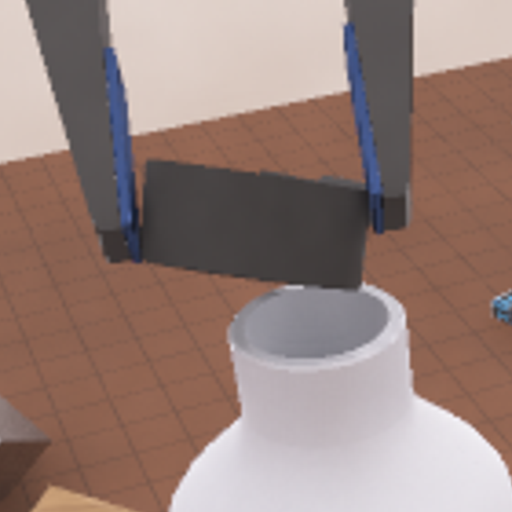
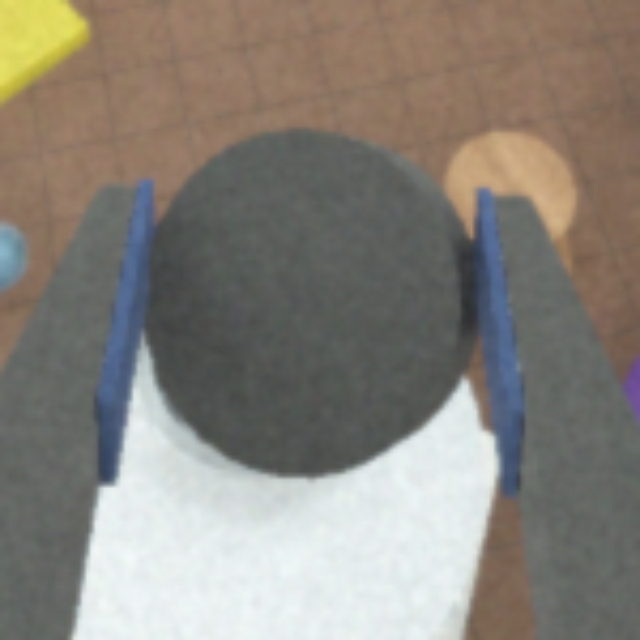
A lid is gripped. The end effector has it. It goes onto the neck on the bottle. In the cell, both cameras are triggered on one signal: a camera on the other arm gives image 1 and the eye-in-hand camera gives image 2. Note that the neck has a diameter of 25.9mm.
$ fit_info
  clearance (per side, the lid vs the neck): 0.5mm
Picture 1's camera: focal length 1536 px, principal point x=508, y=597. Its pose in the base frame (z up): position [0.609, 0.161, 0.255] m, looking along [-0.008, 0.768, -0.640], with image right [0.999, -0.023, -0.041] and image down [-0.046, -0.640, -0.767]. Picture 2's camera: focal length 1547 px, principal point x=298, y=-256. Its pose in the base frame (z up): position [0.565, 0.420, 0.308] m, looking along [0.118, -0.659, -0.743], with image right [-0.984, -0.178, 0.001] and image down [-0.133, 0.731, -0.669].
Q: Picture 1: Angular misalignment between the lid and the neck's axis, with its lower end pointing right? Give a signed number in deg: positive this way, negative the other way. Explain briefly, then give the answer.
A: Lower end at x=250, y=274
10 mm back along its center line: x=257, y=201
If it were straight, that would be at x=239, y=208
The difference has a component of 18.6 px right
At about 7.34 px/mm, that's 18.6 / 7.34 = 2.5 mm
Its top leans asin(2.5 / 10) = 14° that way, so its lower end points left
So: -14

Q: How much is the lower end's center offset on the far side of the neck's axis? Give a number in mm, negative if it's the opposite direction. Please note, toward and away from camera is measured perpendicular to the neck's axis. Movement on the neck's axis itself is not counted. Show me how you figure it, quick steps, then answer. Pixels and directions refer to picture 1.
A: Picture 1: lower end at x=250, y=274, neck at x=316, y=321
Picture 2: lower end at x=331, y=292, neck at x=251, y=349
Let g be the gap along the axis, d the offset away from picture 1's camera, and s the offset to the right in picture 1
s ≈ -8.3 mm
In picture 1 it looks 7.4 mm out along the axis: 0.87 g + 0.49 d + 0.01 s = 7.4
In picture 2 it looks 4.8 mm out along the axis: 0.35 g - 0.93 d + 0.09 s = 4.8
Solving: g = 9.9 mm, d = -2.3 mm
So: -2.3

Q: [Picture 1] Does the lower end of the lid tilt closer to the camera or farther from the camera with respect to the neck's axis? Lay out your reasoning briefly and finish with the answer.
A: If it were straight, the lid would be seen about 63° from end-on
It's seen about 88° from end-on
Its top leans 88 - 63 = 25° farther from the camera, so its lower end points closer to the camera
So: closer
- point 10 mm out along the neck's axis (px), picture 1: x=308, y=258
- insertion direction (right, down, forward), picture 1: [0.04, 0.77, 0.64]
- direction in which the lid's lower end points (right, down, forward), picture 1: [-0.14, 0.96, 0.22]
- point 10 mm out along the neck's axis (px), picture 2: x=248, y=311
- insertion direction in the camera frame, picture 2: [0.00, 0.67, 0.74]
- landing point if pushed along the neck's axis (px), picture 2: x=329, y=329
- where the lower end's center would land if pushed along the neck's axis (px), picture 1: x=260, y=335

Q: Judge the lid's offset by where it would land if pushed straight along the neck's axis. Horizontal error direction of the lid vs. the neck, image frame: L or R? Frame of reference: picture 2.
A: R

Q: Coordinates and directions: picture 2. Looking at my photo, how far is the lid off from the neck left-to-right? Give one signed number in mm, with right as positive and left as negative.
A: +8.4 mm
